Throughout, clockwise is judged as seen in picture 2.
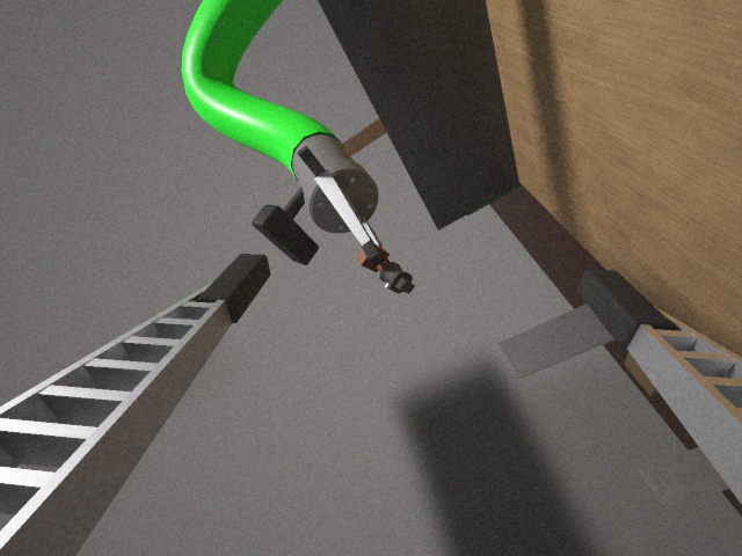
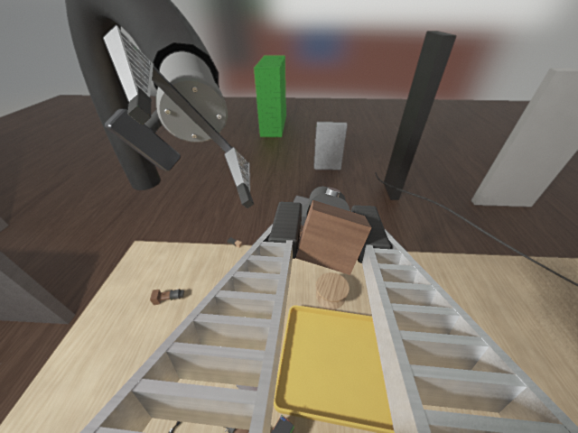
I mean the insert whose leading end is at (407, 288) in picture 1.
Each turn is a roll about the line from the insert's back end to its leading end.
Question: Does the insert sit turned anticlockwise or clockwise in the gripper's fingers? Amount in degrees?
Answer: 15° clockwise
